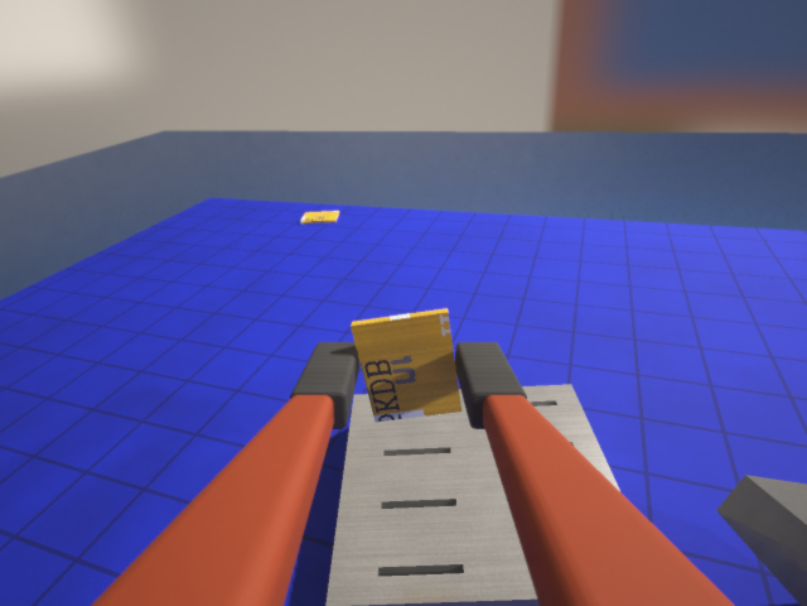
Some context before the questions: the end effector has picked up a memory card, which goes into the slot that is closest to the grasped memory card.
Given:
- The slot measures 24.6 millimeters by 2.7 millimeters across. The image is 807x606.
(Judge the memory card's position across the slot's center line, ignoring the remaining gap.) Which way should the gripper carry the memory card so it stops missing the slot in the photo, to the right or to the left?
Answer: It should carry it to the left.
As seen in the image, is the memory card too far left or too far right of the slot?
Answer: Too far right
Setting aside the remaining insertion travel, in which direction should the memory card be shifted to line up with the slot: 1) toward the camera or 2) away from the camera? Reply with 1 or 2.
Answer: 2
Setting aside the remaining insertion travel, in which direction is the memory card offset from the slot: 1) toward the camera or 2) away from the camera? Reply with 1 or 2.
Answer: 1
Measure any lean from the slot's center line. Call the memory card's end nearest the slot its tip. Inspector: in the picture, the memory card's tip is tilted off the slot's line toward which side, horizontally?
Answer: Right
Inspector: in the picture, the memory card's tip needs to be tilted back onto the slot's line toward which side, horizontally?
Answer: Left
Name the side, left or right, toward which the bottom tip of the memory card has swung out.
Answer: right
